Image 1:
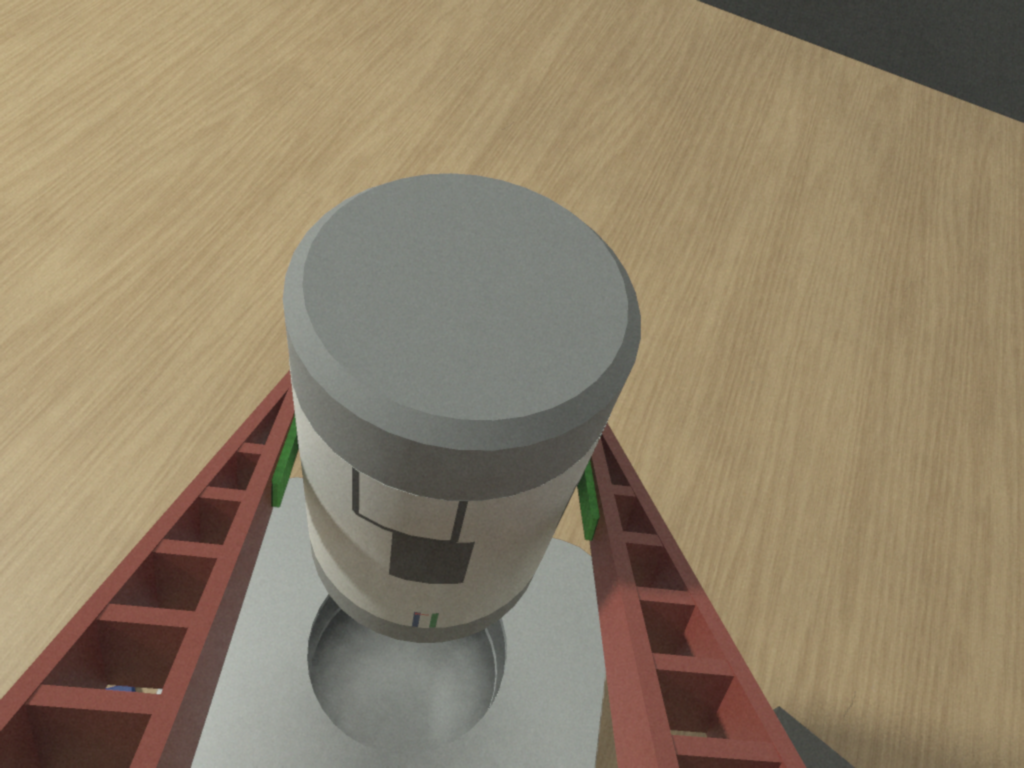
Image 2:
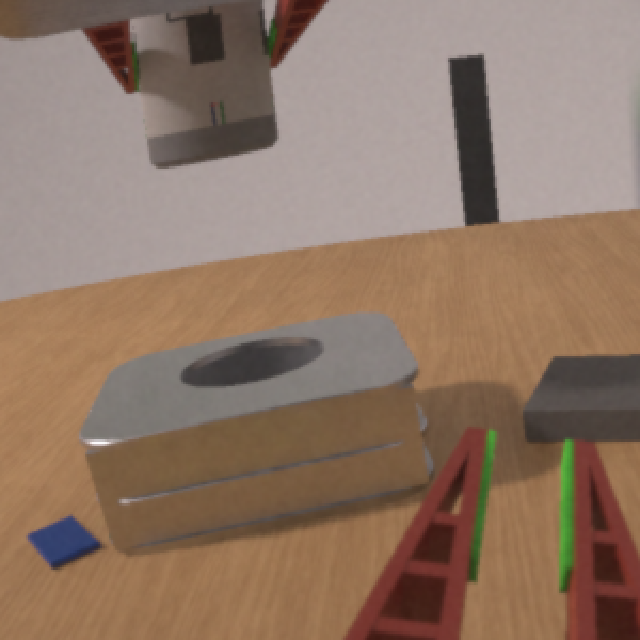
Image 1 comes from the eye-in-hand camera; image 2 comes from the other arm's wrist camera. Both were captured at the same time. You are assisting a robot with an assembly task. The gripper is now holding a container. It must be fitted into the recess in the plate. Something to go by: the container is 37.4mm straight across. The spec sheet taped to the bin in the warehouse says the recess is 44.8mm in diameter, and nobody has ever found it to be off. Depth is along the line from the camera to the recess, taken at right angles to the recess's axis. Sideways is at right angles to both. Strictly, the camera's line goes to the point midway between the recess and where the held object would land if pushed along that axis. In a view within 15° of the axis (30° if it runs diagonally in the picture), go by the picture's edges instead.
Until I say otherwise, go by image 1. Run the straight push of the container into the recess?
Yes. It's lined up and straight, so push it straight in.
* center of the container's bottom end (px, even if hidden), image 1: (427, 532)
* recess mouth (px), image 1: (409, 646)
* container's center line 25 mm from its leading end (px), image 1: (440, 456)
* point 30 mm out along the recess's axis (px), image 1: (418, 599)
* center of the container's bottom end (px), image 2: (215, 156)
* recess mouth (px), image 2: (252, 360)
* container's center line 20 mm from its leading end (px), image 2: (206, 87)
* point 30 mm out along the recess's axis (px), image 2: (233, 262)
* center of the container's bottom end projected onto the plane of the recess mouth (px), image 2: (250, 360)
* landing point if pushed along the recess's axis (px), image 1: (407, 646)

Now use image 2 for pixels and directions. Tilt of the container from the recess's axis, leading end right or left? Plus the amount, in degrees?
0°
